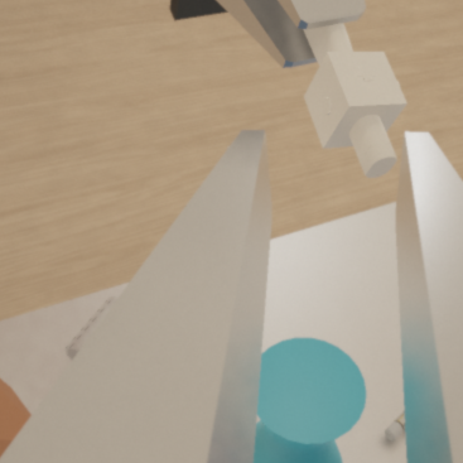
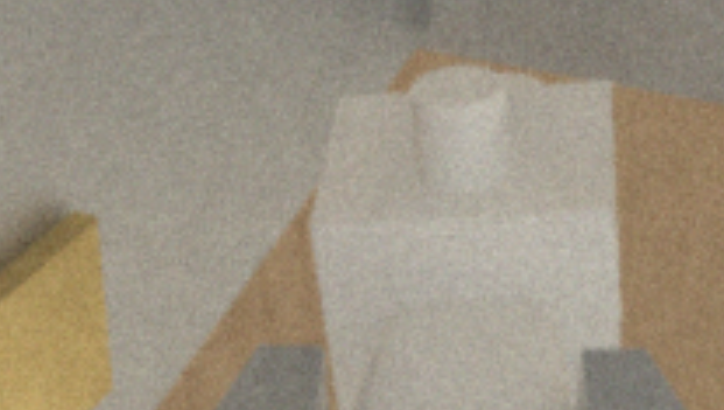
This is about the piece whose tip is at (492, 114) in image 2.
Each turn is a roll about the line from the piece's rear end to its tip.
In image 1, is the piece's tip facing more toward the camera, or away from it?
Toward
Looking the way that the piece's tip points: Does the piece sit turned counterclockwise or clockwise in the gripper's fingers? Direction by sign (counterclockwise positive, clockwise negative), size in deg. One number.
6
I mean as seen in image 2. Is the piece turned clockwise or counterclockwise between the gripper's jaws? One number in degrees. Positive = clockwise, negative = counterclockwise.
-6
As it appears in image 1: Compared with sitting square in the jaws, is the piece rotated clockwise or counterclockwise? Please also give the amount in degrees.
Clockwise, 6°
